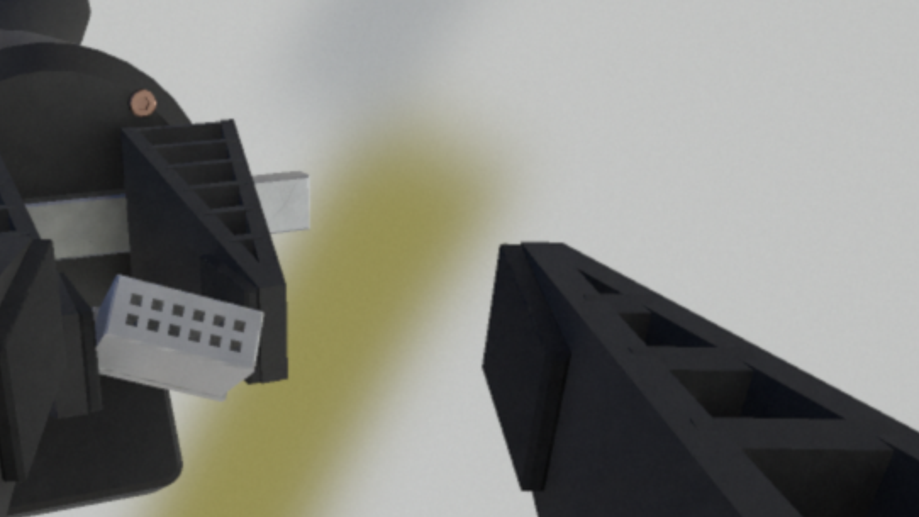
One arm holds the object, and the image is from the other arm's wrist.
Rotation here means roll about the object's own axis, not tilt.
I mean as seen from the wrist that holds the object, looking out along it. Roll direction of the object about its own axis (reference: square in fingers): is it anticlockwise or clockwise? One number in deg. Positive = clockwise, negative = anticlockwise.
-23

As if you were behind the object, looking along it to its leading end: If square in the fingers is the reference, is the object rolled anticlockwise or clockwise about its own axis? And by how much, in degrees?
anticlockwise, 23°

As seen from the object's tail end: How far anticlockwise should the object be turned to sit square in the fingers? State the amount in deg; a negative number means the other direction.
-23
